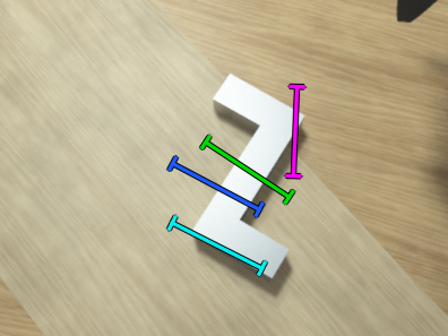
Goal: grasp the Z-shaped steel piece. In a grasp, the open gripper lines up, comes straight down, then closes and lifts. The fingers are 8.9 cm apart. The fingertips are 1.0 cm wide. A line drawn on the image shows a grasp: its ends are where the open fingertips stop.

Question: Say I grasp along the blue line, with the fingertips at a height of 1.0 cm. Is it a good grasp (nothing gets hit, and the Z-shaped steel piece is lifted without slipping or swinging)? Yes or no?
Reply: No
